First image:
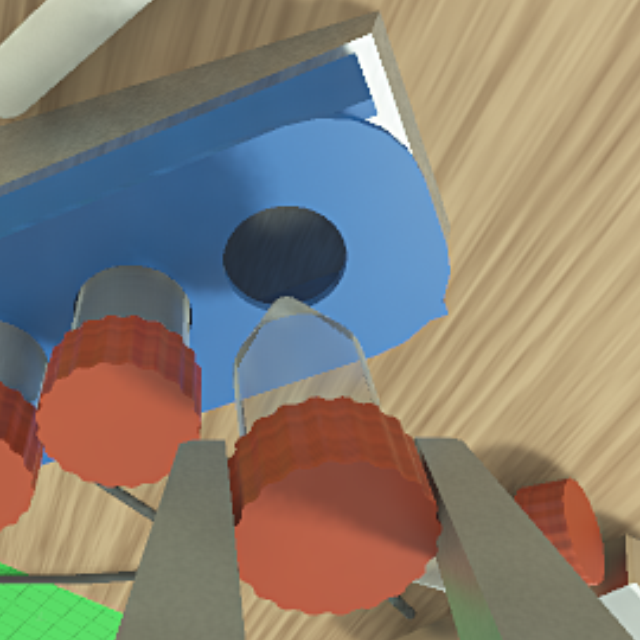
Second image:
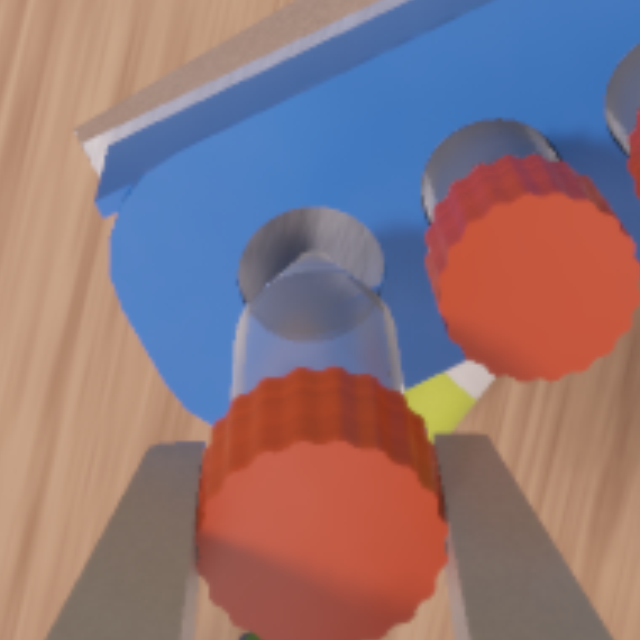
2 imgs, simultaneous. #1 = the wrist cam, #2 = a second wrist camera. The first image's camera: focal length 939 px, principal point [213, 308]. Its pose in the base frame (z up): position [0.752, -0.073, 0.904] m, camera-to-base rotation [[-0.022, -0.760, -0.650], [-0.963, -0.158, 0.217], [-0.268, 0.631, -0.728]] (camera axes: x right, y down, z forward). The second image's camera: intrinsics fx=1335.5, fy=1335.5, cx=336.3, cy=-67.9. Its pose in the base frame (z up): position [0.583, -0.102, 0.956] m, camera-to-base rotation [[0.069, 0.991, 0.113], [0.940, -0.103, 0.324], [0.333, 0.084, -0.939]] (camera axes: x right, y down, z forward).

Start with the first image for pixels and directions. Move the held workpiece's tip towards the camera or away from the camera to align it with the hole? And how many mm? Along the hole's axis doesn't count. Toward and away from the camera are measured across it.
5 mm towards
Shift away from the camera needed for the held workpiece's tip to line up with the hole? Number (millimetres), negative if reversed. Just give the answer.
-5
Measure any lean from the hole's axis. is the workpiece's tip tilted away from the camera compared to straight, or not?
yes
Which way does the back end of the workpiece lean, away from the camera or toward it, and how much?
Toward the camera, 3 degrees.
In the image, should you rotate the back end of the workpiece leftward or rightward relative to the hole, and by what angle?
Leftward, 3°
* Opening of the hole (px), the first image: [284, 260]
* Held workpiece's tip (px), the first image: [285, 309]
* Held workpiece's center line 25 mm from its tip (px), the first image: [304, 398]
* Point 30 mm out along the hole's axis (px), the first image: [297, 368]
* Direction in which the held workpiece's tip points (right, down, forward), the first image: [-0.04, -0.51, 0.86]
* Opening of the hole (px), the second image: [311, 275]
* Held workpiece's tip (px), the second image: [313, 267]
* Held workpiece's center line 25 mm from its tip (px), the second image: [317, 375]
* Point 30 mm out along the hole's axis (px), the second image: [325, 390]
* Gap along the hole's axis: 7 mm
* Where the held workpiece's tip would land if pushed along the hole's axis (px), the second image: [310, 243]
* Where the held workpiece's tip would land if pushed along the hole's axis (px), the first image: [283, 285]
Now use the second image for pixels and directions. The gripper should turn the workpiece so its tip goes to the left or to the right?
So the tip goes to the left.
